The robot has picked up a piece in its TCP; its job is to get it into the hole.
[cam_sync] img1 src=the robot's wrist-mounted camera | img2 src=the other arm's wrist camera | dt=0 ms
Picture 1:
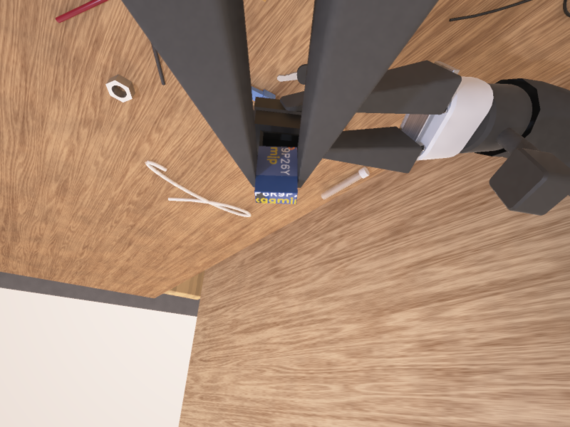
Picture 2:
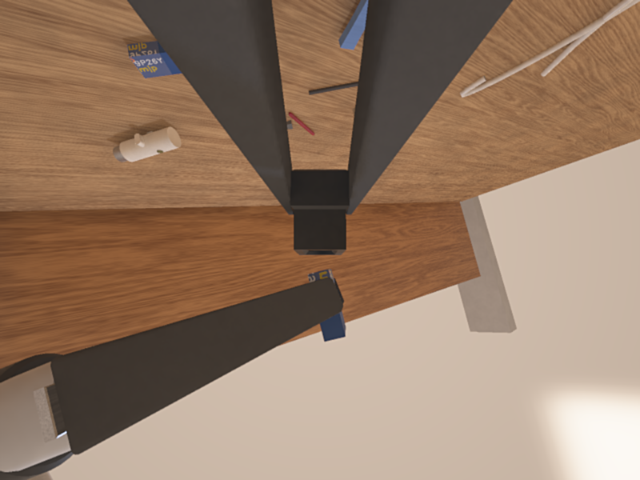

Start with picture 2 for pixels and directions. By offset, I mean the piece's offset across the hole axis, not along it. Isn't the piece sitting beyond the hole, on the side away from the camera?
Yes

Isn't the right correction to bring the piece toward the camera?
Yes

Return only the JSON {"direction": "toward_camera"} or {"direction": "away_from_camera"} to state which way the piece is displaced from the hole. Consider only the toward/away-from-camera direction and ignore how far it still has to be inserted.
{"direction": "away_from_camera"}

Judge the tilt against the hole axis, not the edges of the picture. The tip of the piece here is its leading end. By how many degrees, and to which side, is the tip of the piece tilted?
14° to the left

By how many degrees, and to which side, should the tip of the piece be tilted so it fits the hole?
14° to the right
